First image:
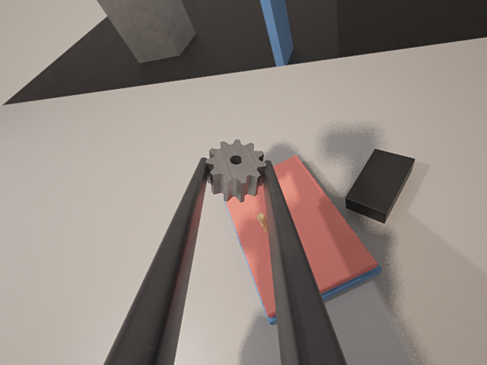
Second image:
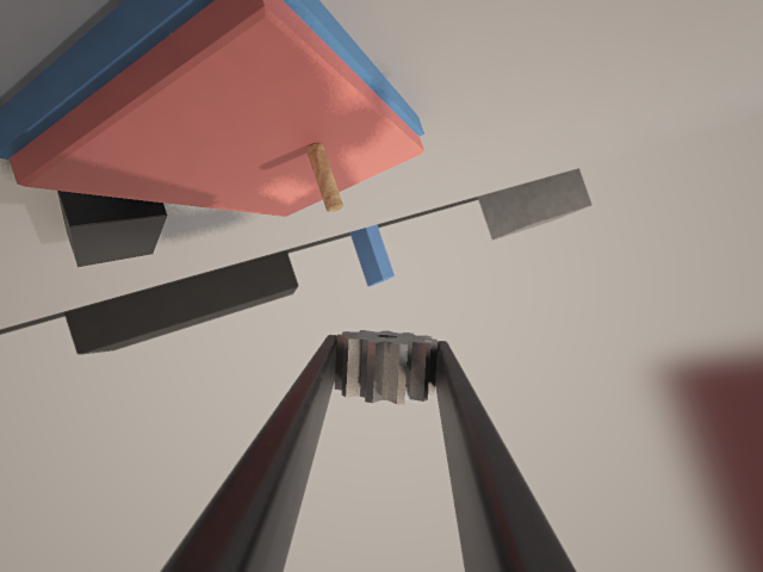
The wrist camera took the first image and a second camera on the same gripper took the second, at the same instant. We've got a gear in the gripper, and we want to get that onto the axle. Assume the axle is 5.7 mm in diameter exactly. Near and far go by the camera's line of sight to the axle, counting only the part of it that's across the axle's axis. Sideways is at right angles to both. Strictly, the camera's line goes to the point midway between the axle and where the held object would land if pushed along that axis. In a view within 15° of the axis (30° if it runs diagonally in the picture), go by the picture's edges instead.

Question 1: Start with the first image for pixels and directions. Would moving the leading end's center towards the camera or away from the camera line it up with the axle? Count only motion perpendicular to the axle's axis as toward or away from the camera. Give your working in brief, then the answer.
The first image: leading end at [235, 179], axle at [260, 216]
The second image: leading end at [387, 336], axle at [335, 209]
Let g be the gap along the axis, d the offset away from the first image's camera, and s the offset to the right in the first image
s ≈ -2.2 mm
In the first image it looks 25.4 mm out along the axis: 0.54 g + 0.84 d + 0.01 s = 25.4
In the second image it looks 42.8 mm out along the axis: 0.97 g + 0.21 d + 0.11 s = 42.8
Solving: g = 43.9 mm, d = 2.0 mm
=> towards
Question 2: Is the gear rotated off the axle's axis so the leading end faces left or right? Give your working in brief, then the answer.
Leading end at [235, 179]
10 mm back along its center line: [235, 168]
If it were straight, that would be at [229, 169]
The difference has a component of 6.2 px right
At about 1.81 px/mm, that's 6.2 / 1.81 = 3.4 mm
Its rear end leans asin(3.4 / 10) = 20° that way, so its leading end points left
=> left
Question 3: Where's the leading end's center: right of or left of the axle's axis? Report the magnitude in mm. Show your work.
Leading end at [235, 179], axle at [260, 216]
Gap along the axis ≈ 43.9 mm
Pushed straight on, it lands at [256, 215]
Its miss has a component of 3.1 px left
Scale that way ≈ 1.41 px/mm
Offset = 3.1 / 1.41 = 2.2 mm
=> left, 2.2 mm
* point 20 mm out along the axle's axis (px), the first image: [252, 201]
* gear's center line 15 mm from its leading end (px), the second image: [384, 383]
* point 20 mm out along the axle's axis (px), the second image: [355, 268]
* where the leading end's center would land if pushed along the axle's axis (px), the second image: [343, 207]
